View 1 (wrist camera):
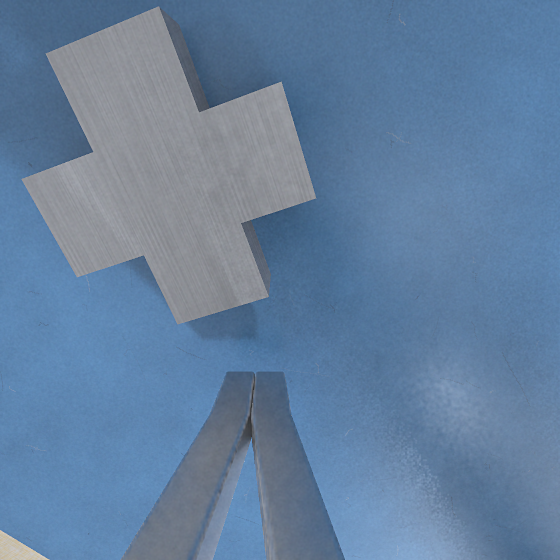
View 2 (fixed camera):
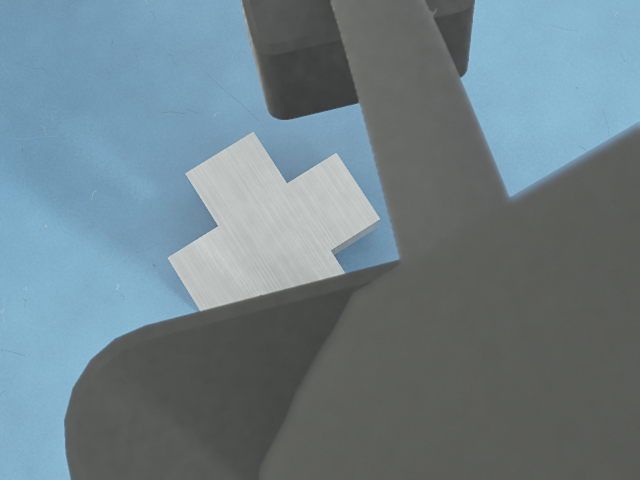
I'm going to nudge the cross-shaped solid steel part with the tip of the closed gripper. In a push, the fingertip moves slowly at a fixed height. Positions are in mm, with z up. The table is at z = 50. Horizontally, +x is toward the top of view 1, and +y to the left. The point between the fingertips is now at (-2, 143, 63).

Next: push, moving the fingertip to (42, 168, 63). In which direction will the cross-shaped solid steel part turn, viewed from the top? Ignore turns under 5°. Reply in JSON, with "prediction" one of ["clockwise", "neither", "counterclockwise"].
{"prediction": "clockwise"}

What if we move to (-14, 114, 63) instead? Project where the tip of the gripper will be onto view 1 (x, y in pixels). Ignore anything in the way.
(342, 415)
